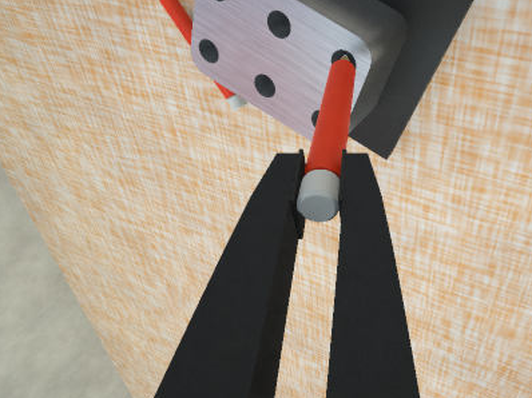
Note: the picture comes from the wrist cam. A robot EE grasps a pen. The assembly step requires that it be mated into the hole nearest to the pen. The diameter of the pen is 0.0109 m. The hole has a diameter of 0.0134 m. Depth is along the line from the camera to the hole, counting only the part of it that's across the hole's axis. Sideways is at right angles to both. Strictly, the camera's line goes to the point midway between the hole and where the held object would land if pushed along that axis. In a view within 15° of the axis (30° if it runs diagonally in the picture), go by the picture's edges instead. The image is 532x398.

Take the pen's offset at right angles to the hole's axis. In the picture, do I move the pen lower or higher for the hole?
Move it lower in the picture.
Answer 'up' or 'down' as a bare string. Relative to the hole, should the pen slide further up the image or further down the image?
down
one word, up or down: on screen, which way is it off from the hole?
up
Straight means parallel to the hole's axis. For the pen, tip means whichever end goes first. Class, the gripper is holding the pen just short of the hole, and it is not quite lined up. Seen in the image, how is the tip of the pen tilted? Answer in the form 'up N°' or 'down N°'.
up 14.9°
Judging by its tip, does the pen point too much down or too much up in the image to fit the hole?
up
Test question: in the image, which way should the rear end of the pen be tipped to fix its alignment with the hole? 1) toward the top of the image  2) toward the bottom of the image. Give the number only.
1
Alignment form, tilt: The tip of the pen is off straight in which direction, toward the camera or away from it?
The tip is off straight by 18.3° away from the camera.
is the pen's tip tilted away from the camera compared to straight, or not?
yes
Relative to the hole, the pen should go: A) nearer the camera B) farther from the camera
B
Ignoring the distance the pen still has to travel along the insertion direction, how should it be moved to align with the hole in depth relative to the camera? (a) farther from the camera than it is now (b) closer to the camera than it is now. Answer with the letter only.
a
